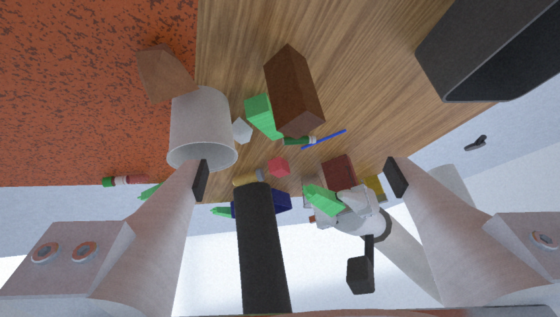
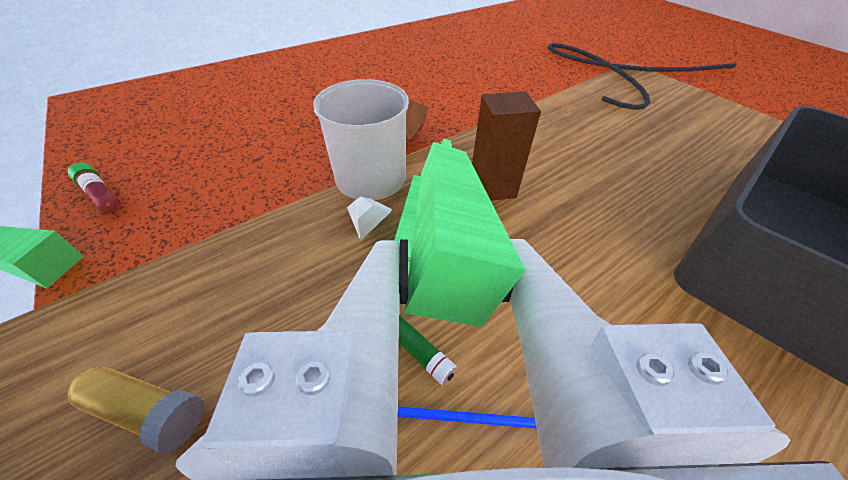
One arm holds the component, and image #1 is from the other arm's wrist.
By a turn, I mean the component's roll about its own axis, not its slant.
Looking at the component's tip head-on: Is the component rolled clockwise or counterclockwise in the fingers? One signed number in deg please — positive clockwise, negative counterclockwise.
-18.2
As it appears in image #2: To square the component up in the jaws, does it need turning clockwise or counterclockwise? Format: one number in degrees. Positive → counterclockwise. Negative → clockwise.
18.2
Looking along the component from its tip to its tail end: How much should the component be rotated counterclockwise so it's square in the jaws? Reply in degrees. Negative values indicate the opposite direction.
-18.2
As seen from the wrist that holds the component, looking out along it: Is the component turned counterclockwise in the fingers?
No
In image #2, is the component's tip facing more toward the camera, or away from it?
Away
